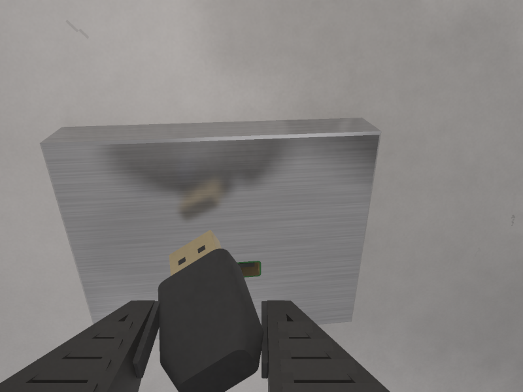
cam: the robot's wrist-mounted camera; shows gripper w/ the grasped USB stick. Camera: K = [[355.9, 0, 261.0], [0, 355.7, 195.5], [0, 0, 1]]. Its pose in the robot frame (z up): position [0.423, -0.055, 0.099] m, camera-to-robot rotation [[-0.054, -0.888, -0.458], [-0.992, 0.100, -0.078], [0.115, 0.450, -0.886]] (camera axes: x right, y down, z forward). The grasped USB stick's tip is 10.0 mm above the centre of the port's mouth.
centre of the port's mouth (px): (238, 270)
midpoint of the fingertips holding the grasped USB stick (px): (211, 308)
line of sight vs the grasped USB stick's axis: 34 degrees
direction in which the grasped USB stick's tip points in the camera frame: [-0.27, -0.43, 0.86]
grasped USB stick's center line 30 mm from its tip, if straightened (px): (185, 348)
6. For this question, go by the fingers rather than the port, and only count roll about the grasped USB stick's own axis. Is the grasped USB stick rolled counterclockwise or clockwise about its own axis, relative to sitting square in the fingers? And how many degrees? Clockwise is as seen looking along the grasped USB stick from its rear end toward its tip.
counterclockwise, 28 degrees
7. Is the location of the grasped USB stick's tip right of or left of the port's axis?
left
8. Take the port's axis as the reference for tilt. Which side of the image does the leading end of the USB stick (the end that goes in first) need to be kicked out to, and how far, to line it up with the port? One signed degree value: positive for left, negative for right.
-9°
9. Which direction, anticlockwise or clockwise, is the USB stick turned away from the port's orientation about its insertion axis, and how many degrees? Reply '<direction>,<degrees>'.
anticlockwise,28
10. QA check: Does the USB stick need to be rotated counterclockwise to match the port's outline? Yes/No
No
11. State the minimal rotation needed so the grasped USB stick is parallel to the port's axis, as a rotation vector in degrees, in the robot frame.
[-9, 0, 0]
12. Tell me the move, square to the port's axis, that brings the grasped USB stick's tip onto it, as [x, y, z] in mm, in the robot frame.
[-16.4, -10.2, 0.0]
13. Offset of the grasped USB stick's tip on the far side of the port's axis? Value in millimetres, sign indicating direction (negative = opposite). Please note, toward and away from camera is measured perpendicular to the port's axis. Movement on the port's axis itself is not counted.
-15.4
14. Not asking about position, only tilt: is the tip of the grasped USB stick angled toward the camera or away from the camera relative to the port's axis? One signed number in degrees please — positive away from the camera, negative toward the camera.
1
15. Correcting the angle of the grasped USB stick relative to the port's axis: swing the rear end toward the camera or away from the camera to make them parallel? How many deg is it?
away, 1 degree
